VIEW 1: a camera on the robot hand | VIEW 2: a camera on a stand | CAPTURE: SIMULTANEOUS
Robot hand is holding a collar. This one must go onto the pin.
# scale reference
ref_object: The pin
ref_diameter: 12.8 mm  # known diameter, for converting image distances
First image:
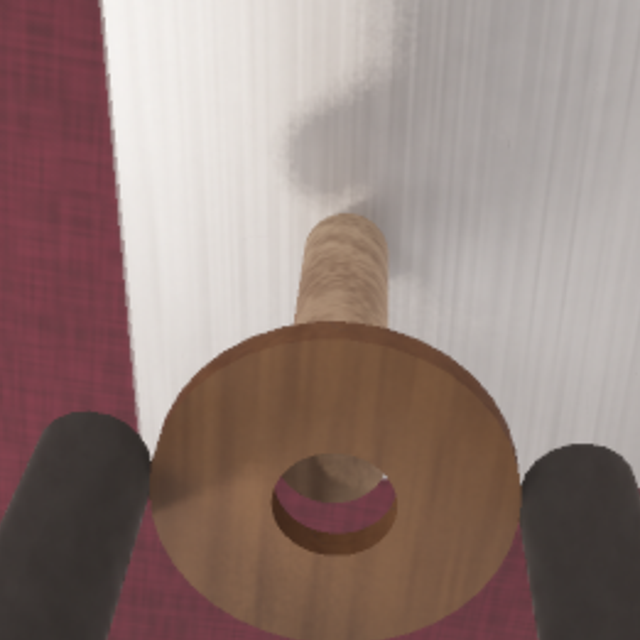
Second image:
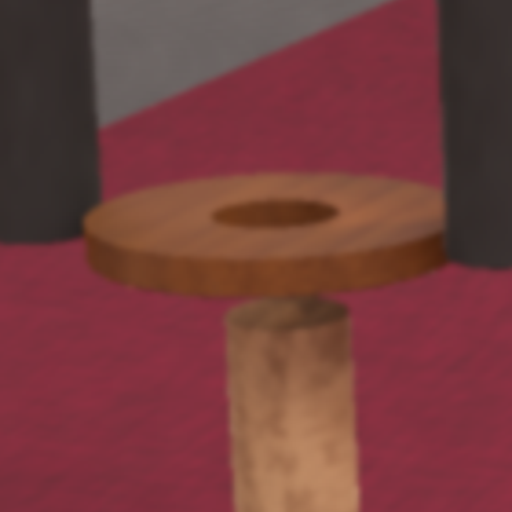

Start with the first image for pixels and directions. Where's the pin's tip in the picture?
x=331, y=455
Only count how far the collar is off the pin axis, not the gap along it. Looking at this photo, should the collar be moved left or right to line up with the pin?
It should be moved left.
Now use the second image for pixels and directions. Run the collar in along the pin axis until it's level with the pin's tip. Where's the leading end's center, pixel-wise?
x=279, y=314
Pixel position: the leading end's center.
x=276, y=252
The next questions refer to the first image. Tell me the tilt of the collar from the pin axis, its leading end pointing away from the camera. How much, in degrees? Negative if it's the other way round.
-2
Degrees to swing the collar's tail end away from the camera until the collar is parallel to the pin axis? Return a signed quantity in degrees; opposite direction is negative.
-2
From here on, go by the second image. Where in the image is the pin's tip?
x=287, y=313
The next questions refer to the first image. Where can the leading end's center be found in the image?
x=335, y=484
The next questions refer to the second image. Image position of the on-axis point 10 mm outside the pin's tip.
x=283, y=219
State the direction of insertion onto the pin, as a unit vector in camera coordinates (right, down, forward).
[0.02, 0.98, 0.21]
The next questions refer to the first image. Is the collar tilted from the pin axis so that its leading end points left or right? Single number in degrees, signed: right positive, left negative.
0
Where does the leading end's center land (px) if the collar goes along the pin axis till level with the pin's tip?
x=337, y=451
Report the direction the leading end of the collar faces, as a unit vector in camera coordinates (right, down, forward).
[0.04, -0.61, 0.79]
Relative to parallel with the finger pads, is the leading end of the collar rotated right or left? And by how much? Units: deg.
0°
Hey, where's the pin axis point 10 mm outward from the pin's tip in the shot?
x=328, y=505
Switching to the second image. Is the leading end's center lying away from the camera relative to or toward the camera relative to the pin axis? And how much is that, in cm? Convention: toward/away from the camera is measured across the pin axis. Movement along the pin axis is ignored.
Toward, 0.03 cm
